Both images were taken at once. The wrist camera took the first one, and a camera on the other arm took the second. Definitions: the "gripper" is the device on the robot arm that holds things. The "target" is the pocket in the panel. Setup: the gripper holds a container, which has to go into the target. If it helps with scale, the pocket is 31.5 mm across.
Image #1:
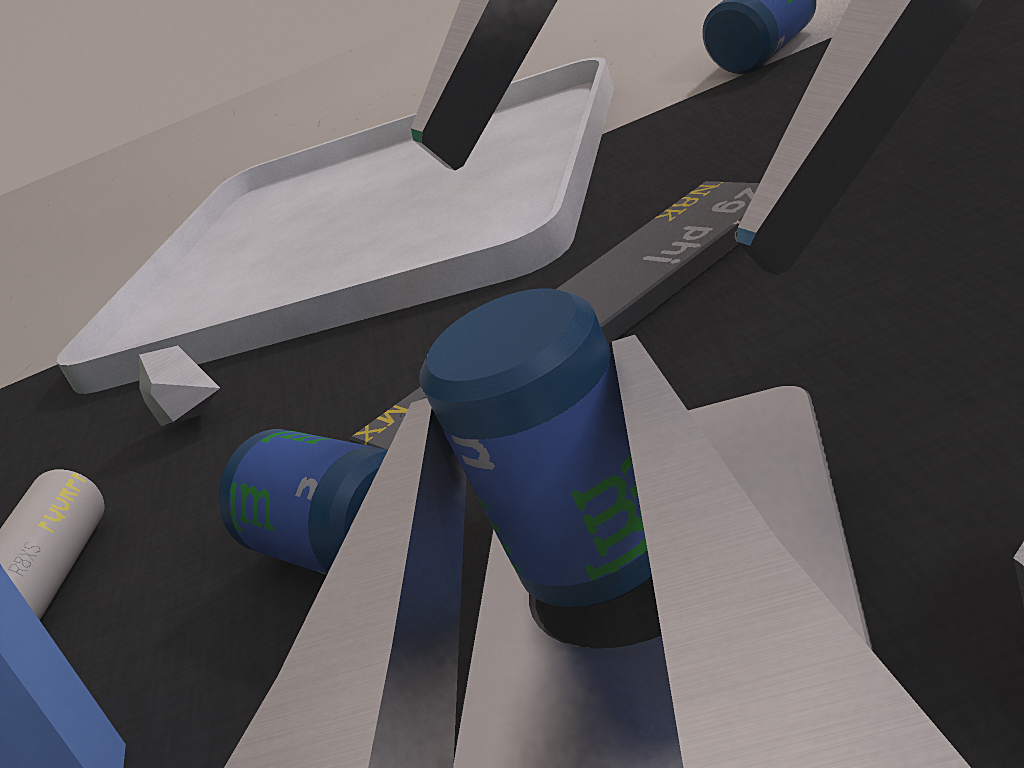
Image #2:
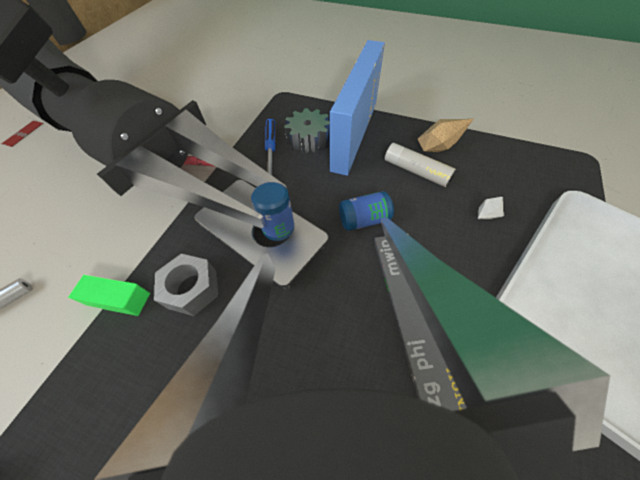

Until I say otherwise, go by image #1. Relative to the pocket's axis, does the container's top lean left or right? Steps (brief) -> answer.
Leading end at [602, 554]
30 mm back along its center line: [531, 400]
If it were straight, that would be at [537, 394]
The difference has a component of 7.5 px left
At about 7.0 px/mm, that's 7.5 / 7.0 = 1.1 mm
Its top leans asin(1.1 / 30) = 2° that way, so its leading end points right
So: left
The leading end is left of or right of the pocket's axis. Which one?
left
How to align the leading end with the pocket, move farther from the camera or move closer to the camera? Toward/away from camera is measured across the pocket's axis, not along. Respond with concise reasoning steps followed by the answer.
Image #1: leading end at [602, 554], pocket at [632, 570]
Image #2: leading end at [279, 228], pocket at [271, 230]
Let g be the gap along the axis, d the offset away from image #1's camera, and s the offset to the right in image #1
s ≈ -3.3 mm
In image #1 it looks 3.8 mm out along the axis: 0.81 g + 0.59 d + 0.01 s = 3.8
In image #2 it looks -0.7 mm out along the axis: 0.58 g - 0.56 d - 0.59 s = -0.7
Solving: g = 0.7 mm, d = 5.5 mm
So: closer
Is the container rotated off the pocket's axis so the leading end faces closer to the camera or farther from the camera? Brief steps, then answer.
If it were straight, the container would be seen about 55° from end-on
It's seen about 53° from end-on
Its top leans 55 - 53 = 2° closer to the camera, so its leading end points farther from the camera
So: farther
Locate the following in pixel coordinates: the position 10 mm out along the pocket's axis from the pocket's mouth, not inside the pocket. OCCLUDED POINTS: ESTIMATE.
[611, 518]
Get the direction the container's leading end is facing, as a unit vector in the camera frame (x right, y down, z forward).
[0.37, 0.80, 0.47]
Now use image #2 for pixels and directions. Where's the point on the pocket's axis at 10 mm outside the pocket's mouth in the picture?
[269, 223]
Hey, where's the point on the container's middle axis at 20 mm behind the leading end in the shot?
[274, 213]
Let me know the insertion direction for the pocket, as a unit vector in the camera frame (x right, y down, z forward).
[0.03, 0.52, 0.85]
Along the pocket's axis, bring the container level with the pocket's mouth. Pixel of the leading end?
[279, 229]
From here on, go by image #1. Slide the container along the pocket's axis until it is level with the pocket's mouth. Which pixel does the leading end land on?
[604, 558]
